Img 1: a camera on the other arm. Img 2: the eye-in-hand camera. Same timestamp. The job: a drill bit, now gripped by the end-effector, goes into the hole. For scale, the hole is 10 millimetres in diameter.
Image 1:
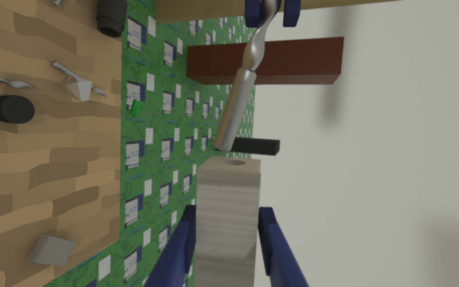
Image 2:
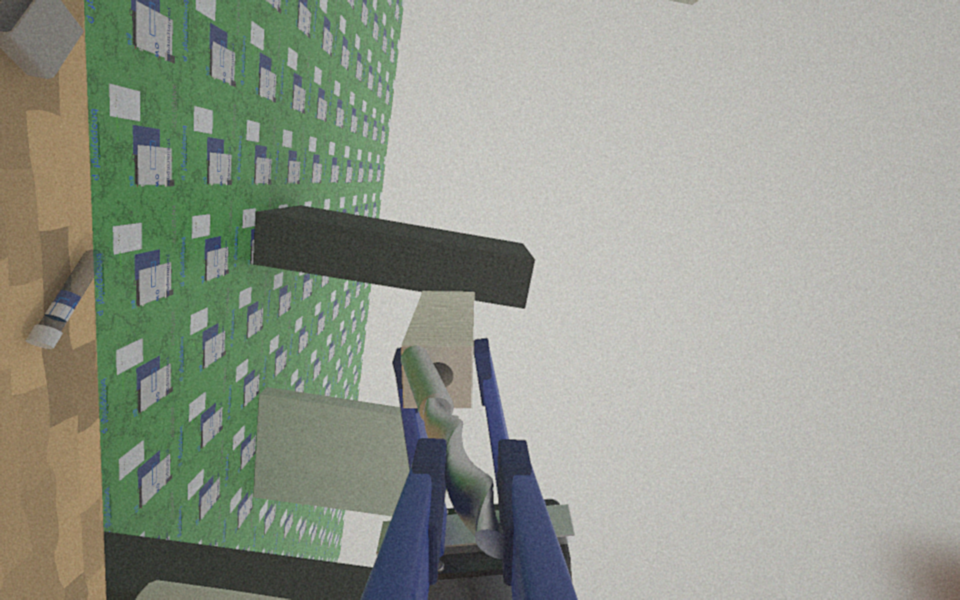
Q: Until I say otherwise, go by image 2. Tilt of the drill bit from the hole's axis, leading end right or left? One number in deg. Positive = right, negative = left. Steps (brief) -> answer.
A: Leading end at (414, 357)
50 mm back along its center line: (449, 438)
If it were straight, that would be at (384, 454)
The difference has a component of 59.4 px right
At about 4.57 px/mm, that's 59.4 / 4.57 = 13.0 mm
Its rear end leans asin(13.0 / 50) = 15° that way, so its leading end points left
Answer: -15

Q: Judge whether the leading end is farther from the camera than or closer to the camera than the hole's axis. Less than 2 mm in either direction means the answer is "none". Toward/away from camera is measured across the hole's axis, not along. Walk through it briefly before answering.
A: Image 2: leading end at (414, 357), hole at (438, 375)
Image 1: leading end at (220, 149), hole at (234, 162)
Let g be the gap along the axis, d the offset away from image 2's camera, and s the offset to the right in image 2
s ≈ -9.1 mm
In image 2 it looks -4.5 mm out along the axis: 0.46 g + 0.89 d + 0.06 s = -4.5
In image 1 it looks 5.8 mm out along the axis: 0.98 g - 0.21 d - 0.07 s = 5.8
Solving: g = 3.9 mm, d = -6.5 mm
Answer: closer

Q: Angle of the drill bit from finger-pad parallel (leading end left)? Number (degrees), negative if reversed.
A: 16

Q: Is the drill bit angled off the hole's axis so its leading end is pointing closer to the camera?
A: no

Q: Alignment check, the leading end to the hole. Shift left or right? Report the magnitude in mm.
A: 9.1 mm right

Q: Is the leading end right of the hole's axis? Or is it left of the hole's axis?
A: left

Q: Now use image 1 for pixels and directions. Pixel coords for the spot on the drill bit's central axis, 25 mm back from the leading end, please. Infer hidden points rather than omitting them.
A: (238, 96)

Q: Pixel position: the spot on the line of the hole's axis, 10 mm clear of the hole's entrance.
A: (235, 138)

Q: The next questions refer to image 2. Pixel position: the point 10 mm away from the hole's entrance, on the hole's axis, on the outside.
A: (436, 390)

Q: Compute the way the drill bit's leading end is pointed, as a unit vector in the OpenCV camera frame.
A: [-0.29, -0.24, 0.93]

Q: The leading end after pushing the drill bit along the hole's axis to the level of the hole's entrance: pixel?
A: (415, 352)

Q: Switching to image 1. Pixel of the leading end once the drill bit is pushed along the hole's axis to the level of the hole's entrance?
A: (220, 157)

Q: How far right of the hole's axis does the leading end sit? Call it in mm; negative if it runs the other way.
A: -6.1

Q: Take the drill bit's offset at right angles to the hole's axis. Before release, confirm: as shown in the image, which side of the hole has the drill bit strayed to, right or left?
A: Left

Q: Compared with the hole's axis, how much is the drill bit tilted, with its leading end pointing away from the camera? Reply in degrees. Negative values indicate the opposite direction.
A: -1
